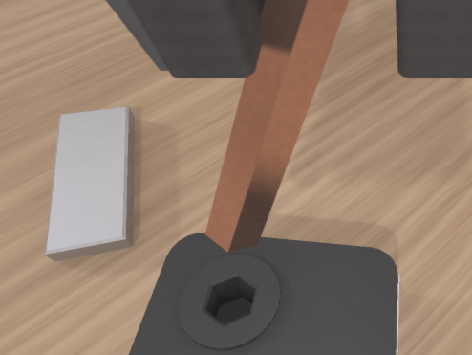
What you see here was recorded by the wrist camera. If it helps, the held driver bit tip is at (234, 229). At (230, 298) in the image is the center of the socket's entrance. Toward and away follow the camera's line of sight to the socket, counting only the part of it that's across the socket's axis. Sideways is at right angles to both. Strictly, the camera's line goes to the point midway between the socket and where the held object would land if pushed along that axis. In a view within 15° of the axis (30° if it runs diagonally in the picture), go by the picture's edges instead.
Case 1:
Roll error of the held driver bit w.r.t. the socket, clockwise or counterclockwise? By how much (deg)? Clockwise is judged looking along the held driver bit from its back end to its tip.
Counterclockwise, 1°
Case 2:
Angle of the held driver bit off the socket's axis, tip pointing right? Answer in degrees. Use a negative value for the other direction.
-17
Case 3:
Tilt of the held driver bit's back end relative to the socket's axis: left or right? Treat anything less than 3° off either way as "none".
Right
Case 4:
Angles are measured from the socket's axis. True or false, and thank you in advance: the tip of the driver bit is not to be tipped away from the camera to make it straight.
False
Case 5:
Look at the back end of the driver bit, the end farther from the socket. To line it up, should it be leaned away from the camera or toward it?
Toward it
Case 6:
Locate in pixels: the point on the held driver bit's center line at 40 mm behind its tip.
(301, 18)
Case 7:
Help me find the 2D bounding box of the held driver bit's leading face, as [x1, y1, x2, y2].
[209, 211, 258, 250]
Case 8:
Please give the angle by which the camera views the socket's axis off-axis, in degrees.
24°
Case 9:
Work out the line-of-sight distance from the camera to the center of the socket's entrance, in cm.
10.6 cm
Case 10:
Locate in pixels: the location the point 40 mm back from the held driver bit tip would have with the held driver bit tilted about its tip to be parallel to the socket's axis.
(192, 26)
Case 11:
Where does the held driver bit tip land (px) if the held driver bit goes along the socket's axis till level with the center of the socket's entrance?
(248, 295)
